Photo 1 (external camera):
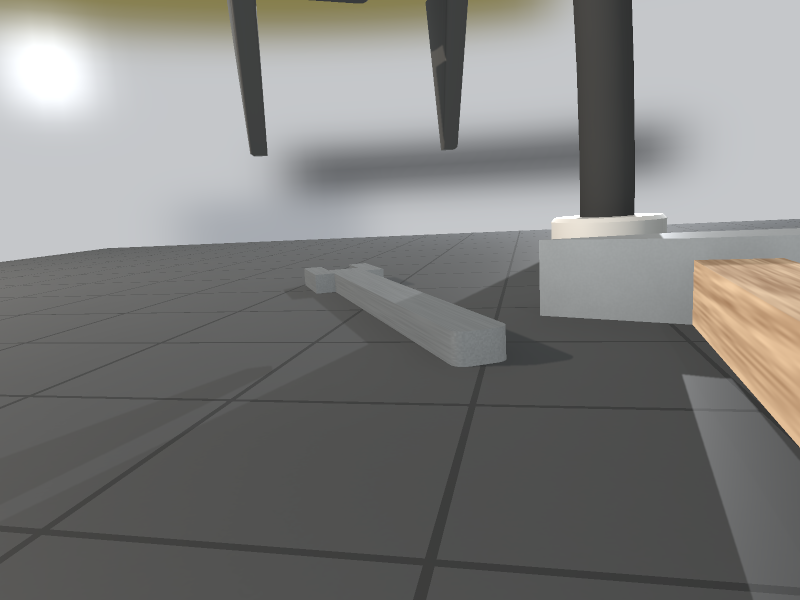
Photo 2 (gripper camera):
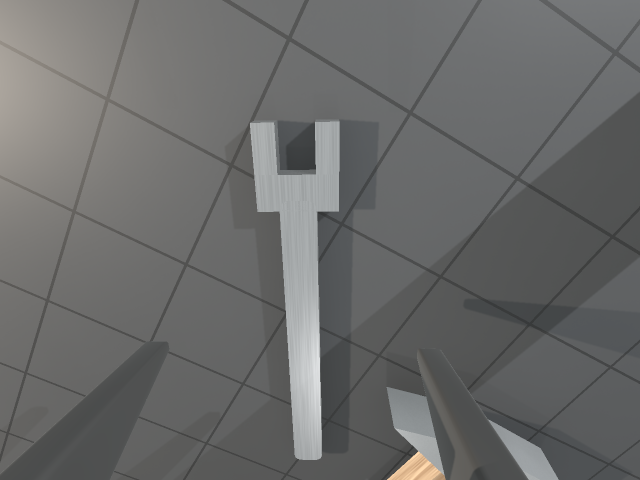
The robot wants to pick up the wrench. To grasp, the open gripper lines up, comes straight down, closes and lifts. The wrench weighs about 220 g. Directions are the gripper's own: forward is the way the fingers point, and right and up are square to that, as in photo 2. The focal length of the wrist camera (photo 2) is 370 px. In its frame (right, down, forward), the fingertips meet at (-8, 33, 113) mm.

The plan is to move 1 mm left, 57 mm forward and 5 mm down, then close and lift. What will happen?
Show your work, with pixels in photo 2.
Open fingertips: (217, 273) and (385, 277)
Their height above the table: 6 mm
Way in: clear.
The fingers overlap it by 3 mm from their tips.
Width at the pads: 14 mm
Once gripped, the pads press on it head-on.
Weight: about 220 g
Center of mass: (302, 305), 17 mm horizontally from the middle of where it's gripped
The pads can hold that.
Answer: It's held firmly, and lifts cleanly.
